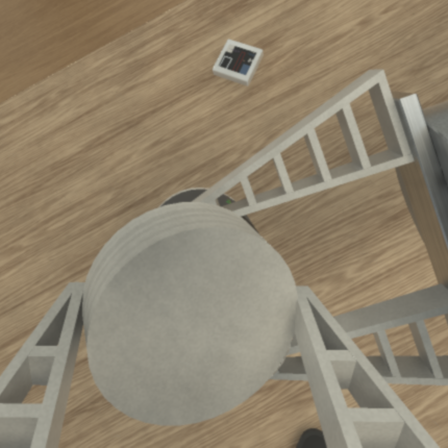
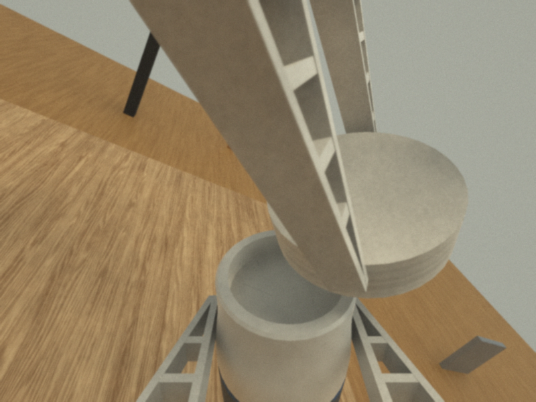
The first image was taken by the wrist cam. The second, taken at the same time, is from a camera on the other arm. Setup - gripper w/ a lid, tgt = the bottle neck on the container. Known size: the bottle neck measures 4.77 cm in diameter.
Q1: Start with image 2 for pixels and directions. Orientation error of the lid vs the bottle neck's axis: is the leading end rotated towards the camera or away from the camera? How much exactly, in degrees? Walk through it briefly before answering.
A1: If it were straight, the lid would be seen about 55° from end-on
It's seen about 41° from end-on
Its back end leans 55 - 41 = 14° towards the camera, so its leading end points away from the camera
=> 14° away

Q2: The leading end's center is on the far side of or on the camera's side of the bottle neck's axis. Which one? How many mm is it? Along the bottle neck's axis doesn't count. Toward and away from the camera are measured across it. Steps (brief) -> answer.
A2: Image 2: leading end at (358, 220), bottle neck at (285, 272)
Image 1: leading end at (180, 293), bottle neck at (219, 328)
Let g be the gap along the axis, d the offset away from image 2's camera, and s the offset to the right in image 2
s ≈ 20.9 mm
In image 2 it looks 17.7 mm out along the axis: 0.69 g + 0.72 d - 0.11 s = 17.7
In image 1 it looks -8.3 mm across the axis (right is positive): -0.99 d + 0.11 s = -8.3
Solving: g = 17.8 mm, d = 10.7 mm
=> 10.7 mm to the far side

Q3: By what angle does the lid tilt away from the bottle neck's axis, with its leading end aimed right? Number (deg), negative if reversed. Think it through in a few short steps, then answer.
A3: Leading end at (358, 220)
10 mm back along its center line: (357, 198)
If it were straight, that would be at (363, 194)
The difference has a component of 5.9 px left
At about 3.47 px/mm, that's 5.9 / 3.47 = 1.7 mm
Its back end leans asin(1.7 / 10) = 10° that way, so its leading end points right
=> +10
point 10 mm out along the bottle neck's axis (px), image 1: (223, 346)
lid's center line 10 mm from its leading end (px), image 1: (191, 315)
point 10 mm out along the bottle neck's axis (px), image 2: (286, 250)
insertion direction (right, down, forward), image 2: [0.00, 0.85, 0.53]
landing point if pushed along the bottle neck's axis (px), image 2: (349, 261)
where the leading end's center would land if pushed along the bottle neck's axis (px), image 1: (178, 268)
